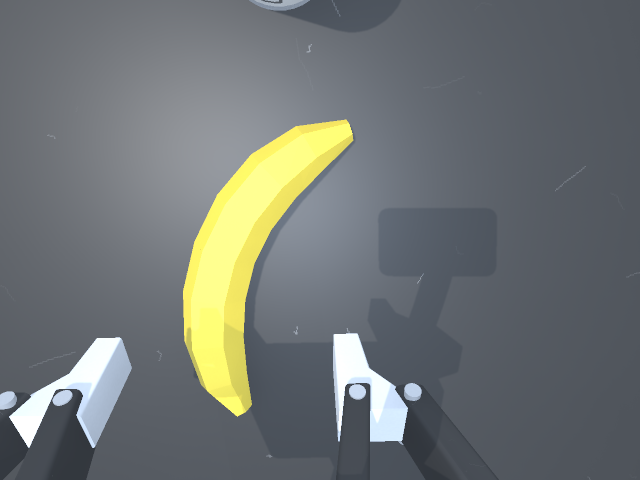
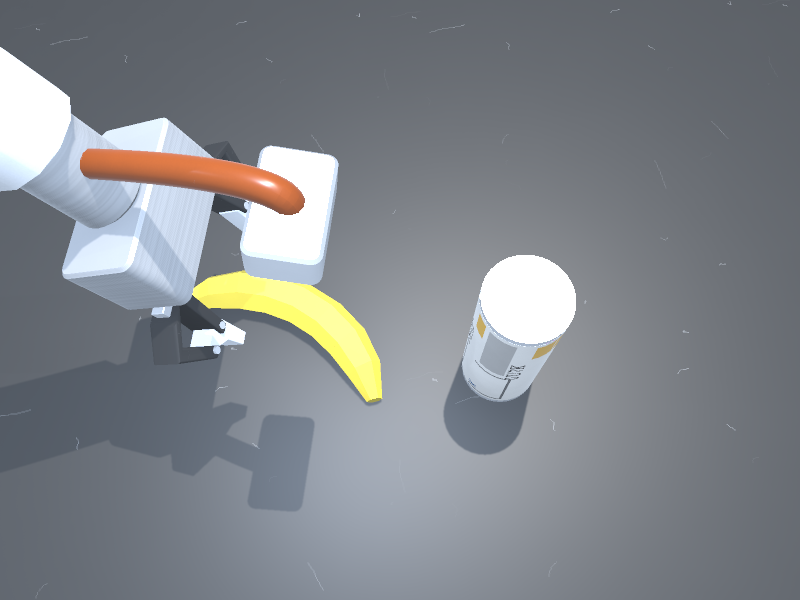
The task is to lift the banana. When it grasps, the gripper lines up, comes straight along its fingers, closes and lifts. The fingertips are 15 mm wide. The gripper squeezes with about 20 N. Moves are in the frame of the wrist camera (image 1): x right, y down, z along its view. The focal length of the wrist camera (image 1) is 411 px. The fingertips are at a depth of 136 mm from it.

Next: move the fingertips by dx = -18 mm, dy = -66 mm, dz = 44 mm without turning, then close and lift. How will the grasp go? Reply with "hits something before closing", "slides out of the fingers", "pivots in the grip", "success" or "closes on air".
closes on air

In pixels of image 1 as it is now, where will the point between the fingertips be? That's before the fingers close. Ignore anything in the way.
(210, 175)

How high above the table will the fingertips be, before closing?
38 mm
